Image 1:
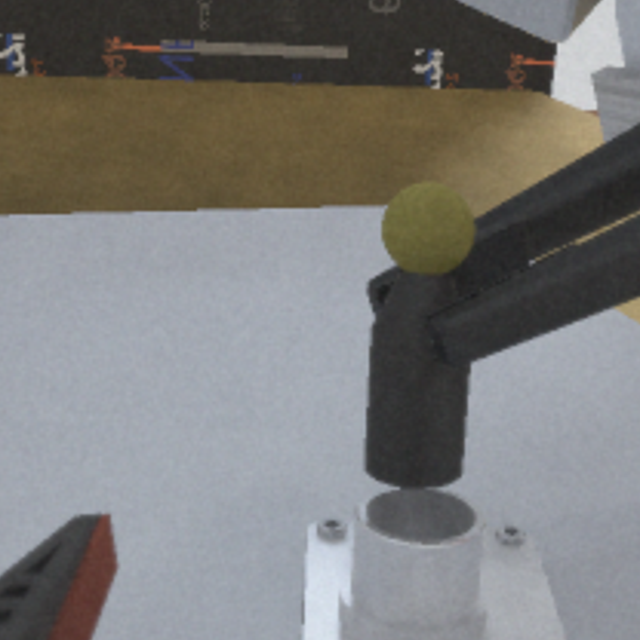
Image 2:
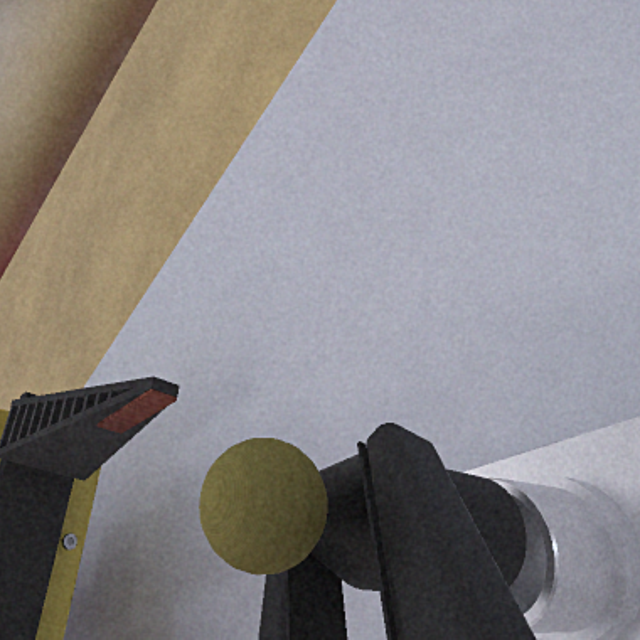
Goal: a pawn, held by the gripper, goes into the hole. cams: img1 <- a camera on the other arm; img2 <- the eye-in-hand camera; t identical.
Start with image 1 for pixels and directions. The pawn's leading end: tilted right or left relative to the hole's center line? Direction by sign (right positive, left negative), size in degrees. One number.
+1

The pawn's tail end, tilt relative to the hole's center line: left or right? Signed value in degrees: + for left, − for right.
+1

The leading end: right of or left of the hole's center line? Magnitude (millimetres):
Left, 2.1 mm

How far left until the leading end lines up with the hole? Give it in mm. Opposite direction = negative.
-2.1

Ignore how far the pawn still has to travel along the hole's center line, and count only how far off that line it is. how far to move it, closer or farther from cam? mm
closer, 2.8 mm

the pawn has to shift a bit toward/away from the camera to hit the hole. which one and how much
toward, 2.8 mm

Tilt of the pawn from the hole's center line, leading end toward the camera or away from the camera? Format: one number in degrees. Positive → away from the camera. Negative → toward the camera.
-4

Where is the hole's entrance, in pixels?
[421, 513]

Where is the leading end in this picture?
[413, 471]

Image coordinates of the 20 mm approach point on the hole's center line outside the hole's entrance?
[430, 410]

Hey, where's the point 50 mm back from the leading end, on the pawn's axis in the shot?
[430, 194]

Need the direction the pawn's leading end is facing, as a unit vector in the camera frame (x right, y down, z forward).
[-0.05, 0.96, 0.27]

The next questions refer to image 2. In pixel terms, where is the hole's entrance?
[493, 552]

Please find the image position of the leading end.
[478, 534]

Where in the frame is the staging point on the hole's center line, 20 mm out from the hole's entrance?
[407, 545]

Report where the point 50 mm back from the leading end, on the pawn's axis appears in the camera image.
[224, 498]

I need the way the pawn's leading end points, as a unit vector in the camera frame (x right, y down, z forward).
[0.77, 0.33, 0.55]

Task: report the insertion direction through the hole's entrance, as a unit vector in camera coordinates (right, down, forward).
[0.81, 0.28, 0.51]

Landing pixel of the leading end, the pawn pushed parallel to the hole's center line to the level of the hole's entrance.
[505, 537]

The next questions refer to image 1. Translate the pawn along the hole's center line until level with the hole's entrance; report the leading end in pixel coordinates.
[410, 505]

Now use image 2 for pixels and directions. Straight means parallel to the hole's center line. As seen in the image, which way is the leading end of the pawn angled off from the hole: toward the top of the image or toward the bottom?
bottom

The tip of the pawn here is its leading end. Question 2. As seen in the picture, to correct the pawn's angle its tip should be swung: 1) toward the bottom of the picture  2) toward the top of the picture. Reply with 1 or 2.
2
